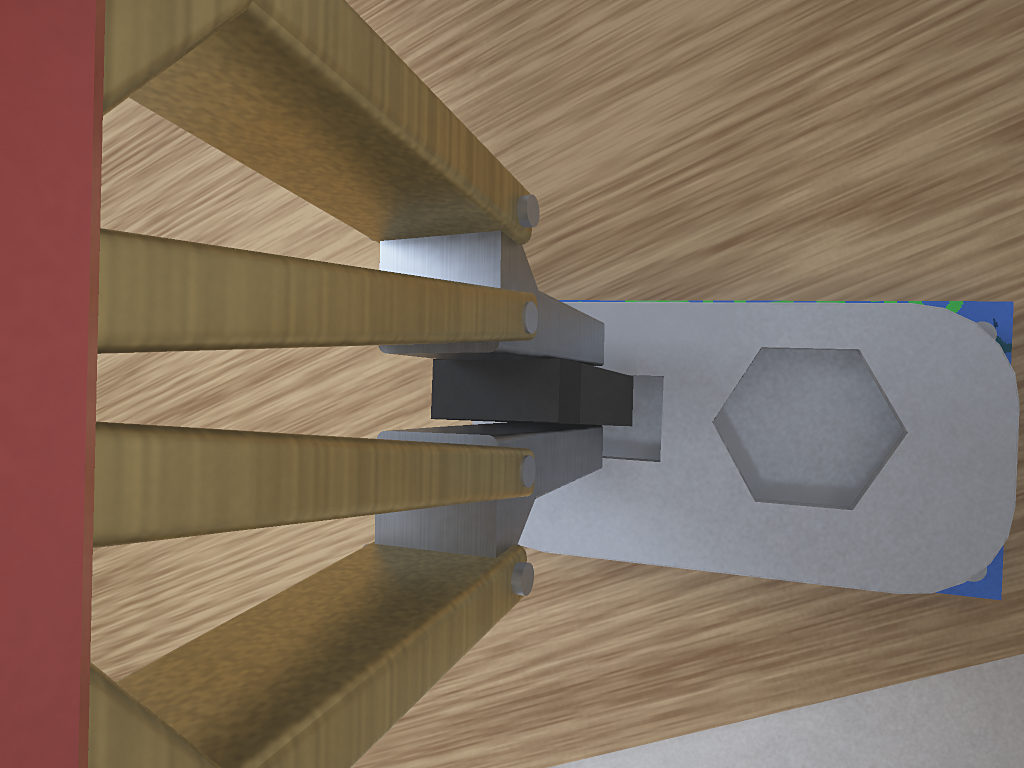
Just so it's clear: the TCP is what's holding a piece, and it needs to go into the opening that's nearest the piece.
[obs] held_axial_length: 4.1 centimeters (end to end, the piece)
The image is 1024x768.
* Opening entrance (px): [588, 415]
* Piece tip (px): [579, 400]
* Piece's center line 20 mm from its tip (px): [542, 395]
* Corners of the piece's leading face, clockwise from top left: [529, 376], [633, 376], [632, 426], [527, 423]
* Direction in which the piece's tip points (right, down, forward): [0.43, 0.06, 0.90]
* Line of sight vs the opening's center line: 13 deg
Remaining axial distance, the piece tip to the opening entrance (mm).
Unclear from nearly end-on: roughly 0 to 10 mm. A side view would help.
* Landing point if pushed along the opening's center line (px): [581, 400]
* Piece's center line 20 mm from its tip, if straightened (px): [554, 401]
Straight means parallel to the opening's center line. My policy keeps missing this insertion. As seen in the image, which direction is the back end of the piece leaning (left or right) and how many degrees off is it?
Left, 7 degrees
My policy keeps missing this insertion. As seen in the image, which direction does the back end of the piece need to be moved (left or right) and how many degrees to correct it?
Right, 7 degrees
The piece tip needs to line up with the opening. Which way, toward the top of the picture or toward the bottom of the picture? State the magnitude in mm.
3.2 mm down
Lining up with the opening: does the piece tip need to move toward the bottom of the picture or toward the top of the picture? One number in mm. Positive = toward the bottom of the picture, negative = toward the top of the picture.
3.2
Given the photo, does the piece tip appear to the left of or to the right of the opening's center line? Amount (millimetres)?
1.6 mm left
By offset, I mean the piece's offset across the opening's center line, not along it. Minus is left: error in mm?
-1.6 mm
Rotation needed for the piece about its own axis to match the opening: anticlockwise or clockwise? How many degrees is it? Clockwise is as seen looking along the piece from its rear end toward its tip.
2 deg clockwise
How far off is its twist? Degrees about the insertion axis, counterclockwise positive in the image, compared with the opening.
+2
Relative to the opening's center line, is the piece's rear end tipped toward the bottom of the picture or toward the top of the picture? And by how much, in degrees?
3 deg up
